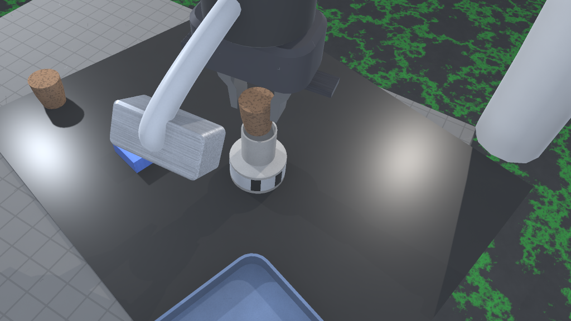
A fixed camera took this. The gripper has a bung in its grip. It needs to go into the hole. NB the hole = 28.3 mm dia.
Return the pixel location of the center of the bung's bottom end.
[257, 126]
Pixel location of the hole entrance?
[259, 129]
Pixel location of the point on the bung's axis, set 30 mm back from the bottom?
[256, 101]
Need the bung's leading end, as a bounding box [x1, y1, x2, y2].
[244, 116, 271, 136]
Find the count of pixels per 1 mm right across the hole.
1.2
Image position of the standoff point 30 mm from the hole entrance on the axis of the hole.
[260, 104]
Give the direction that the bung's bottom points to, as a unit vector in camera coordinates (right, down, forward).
[-0.02, 0.60, 0.80]
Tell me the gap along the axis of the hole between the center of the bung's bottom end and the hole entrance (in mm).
3.2 mm
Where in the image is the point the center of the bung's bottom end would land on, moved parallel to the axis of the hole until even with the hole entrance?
[257, 128]
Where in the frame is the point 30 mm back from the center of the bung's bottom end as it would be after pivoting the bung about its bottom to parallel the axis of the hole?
[258, 100]
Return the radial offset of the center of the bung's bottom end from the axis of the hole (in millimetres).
1.3 mm
